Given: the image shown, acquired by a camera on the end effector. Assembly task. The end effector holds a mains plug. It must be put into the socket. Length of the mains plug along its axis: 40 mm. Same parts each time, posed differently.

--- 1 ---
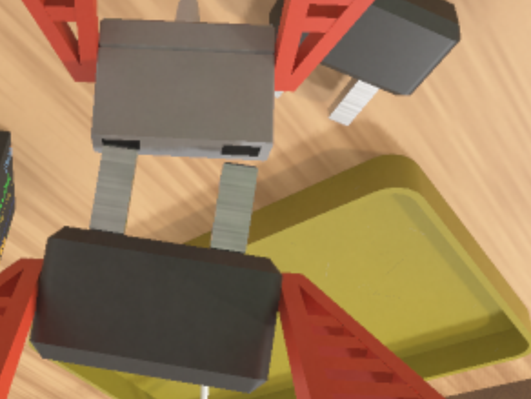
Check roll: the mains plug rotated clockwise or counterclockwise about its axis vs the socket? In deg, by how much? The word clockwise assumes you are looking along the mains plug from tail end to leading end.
0°

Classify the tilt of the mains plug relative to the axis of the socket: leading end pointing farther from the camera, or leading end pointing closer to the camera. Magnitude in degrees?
Closer, 9°

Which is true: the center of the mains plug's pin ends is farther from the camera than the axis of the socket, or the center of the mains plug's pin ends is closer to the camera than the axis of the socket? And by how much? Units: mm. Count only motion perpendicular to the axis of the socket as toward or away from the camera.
Closer, 0.1 mm

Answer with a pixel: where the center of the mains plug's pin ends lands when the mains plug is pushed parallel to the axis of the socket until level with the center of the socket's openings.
x=180, y=147

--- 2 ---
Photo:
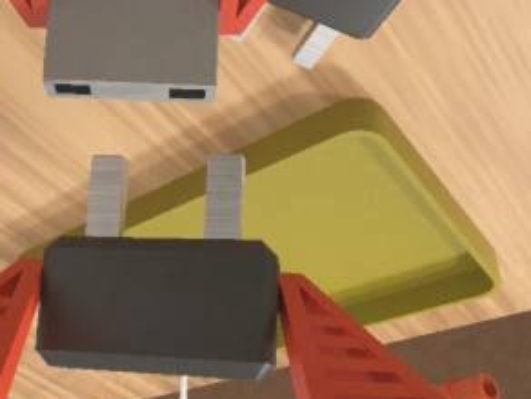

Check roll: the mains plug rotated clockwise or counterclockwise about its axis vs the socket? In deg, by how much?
Counterclockwise, 12°

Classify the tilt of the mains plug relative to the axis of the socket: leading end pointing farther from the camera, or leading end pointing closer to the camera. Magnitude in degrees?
0°

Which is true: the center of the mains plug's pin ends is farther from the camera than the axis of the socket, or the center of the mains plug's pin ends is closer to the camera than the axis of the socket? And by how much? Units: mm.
Closer, 1.6 mm

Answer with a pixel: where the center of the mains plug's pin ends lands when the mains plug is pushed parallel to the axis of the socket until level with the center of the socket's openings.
x=170, y=90

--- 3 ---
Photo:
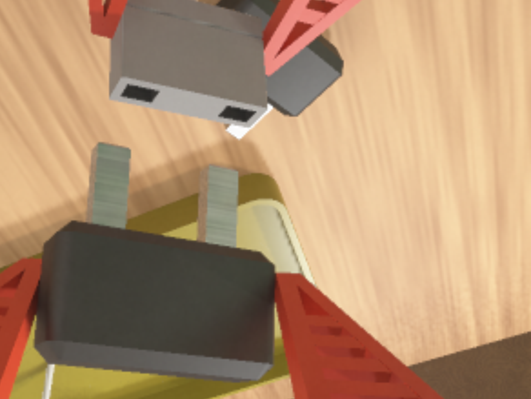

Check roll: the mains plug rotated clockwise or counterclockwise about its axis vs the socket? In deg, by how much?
Clockwise, 1°

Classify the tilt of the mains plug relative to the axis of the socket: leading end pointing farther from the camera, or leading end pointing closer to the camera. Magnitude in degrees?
Closer, 6°

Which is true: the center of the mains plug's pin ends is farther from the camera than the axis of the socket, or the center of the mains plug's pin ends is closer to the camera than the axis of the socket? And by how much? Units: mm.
Closer, 8.5 mm

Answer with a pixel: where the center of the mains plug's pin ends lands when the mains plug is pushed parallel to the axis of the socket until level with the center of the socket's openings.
x=165, y=81

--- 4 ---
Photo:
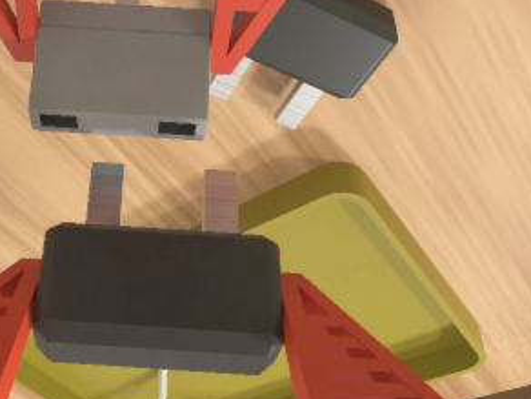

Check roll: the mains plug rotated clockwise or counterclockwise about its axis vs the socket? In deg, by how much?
0°

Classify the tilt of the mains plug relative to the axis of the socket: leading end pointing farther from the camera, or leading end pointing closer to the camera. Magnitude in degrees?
Farther, 13°

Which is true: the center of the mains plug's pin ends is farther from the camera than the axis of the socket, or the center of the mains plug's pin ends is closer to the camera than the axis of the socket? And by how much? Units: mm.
Farther, 9.9 mm

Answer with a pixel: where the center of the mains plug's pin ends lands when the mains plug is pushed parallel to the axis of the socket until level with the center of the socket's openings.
x=165, y=152
